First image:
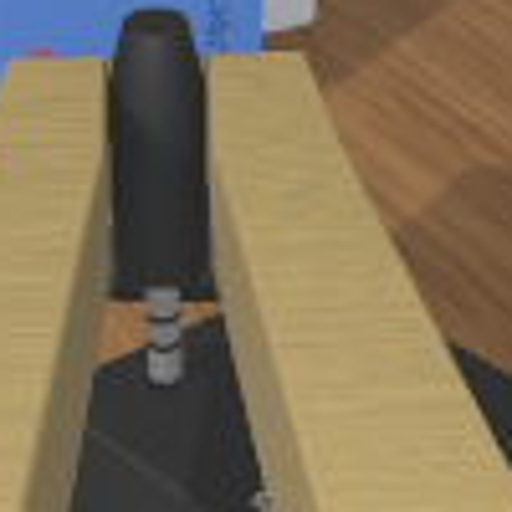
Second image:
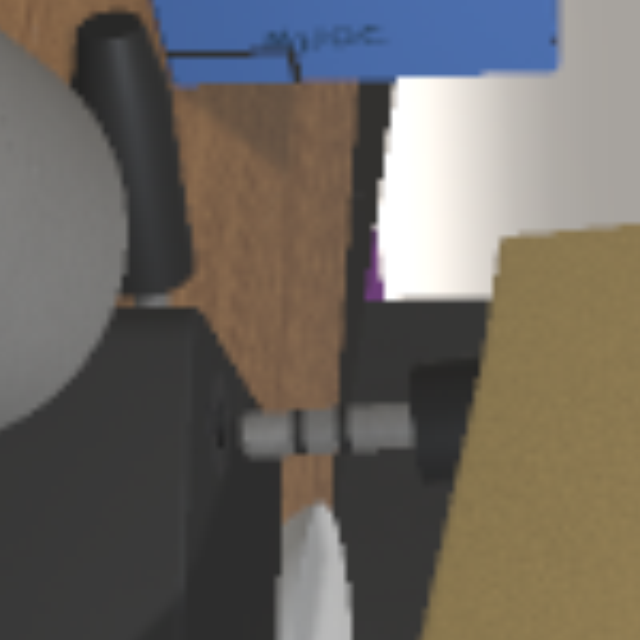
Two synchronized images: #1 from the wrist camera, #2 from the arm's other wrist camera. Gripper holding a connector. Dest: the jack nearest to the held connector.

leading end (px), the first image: [165, 376]
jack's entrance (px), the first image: [165, 382]
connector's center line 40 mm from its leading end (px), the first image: [155, 34]
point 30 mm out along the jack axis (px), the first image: [177, 137]
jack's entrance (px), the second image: [219, 425]
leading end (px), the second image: [242, 436]
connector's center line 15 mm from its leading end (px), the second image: [433, 422]
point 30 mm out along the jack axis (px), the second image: [603, 416]
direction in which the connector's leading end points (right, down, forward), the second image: [-0.99, 0.11, 0.07]
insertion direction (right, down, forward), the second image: [-1.00, 0.05, 0.05]
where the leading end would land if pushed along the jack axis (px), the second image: [215, 436]
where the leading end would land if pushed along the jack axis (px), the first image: [164, 392]
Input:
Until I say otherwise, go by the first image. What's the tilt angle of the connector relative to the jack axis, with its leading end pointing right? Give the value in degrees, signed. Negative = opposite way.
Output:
4
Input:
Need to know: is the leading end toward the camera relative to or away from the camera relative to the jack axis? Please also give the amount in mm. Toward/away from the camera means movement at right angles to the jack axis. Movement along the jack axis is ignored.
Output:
toward, 1.9 mm
